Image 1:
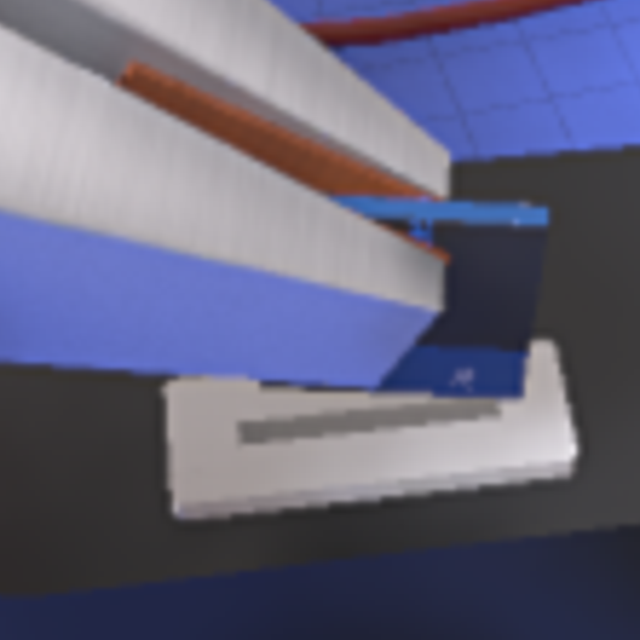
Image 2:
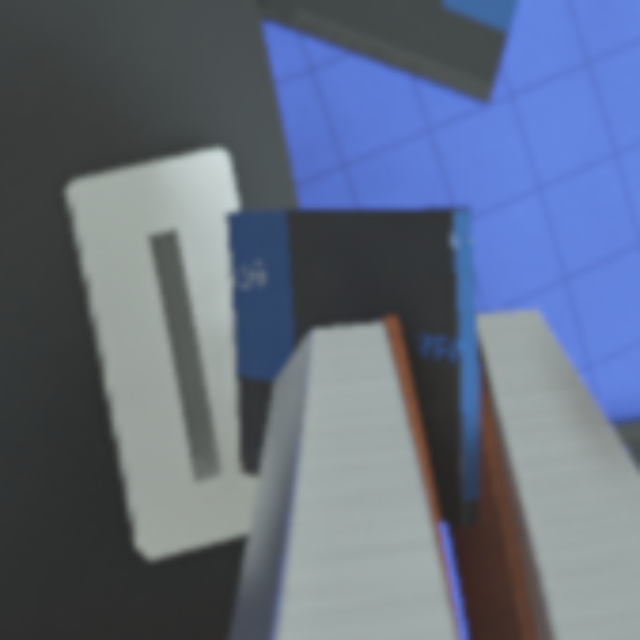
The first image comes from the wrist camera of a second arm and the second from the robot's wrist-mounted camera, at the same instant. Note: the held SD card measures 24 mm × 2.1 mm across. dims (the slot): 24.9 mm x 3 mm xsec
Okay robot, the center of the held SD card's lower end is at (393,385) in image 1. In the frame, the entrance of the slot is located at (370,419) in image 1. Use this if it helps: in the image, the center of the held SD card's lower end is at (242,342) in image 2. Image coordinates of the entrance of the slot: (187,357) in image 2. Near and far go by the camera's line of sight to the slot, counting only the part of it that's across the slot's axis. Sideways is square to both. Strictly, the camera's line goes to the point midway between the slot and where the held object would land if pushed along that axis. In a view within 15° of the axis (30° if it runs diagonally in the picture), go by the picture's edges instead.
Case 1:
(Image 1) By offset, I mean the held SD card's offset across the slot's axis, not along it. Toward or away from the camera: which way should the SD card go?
Away from the camera
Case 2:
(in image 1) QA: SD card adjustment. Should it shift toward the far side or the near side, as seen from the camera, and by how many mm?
Far side, 3 mm
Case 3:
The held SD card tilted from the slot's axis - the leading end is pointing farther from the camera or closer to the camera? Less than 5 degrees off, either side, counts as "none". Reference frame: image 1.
farther
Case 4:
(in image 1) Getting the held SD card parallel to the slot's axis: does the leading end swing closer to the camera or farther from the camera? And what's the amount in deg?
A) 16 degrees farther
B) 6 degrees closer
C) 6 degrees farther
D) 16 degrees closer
D
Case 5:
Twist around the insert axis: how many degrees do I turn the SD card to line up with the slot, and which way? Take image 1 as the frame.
9°, counterclockwise
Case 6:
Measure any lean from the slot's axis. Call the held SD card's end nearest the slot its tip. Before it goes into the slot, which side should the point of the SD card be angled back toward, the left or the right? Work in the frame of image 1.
It should be angled back toward the right.
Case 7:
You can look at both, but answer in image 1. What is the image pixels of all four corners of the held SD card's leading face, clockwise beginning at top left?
(262,369), (523,381), (522,401), (260,389)
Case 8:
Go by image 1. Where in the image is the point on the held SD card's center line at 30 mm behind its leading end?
(402,220)
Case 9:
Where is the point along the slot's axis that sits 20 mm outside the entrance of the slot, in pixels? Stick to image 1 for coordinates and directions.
(362,272)
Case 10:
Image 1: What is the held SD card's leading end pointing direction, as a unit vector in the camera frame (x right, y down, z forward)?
[-0.16, 0.51, 0.85]
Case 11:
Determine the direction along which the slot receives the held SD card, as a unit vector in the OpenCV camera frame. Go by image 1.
[-0.08, 0.72, 0.69]
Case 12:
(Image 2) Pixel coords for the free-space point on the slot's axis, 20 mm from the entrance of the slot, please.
(251,396)
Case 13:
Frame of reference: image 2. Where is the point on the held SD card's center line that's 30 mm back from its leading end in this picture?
(453,366)
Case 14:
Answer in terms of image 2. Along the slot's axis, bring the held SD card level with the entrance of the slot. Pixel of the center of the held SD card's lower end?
(216,328)
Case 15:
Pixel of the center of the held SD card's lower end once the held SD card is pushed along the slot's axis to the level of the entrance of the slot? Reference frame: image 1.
(395,443)
